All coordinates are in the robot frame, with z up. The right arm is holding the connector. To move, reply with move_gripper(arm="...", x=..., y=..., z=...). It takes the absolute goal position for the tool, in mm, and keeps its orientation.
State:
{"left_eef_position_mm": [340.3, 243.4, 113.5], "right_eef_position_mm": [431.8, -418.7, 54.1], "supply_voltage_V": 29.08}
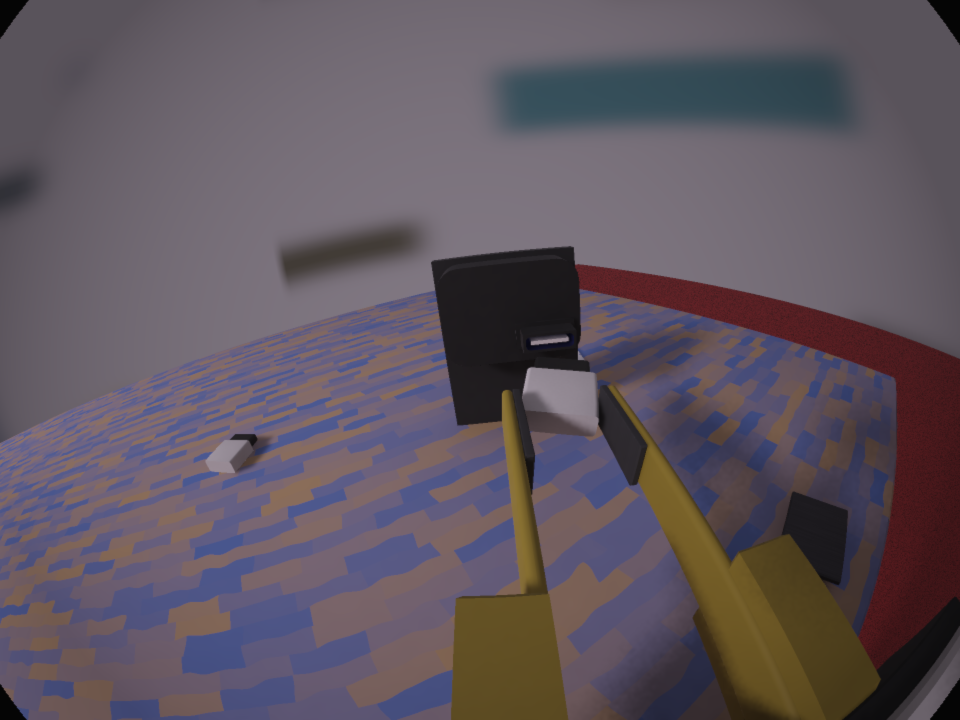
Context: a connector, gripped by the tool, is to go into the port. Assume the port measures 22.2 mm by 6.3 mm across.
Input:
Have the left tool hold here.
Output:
move_gripper(arm="left", x=340.3, y=243.4, z=113.5)
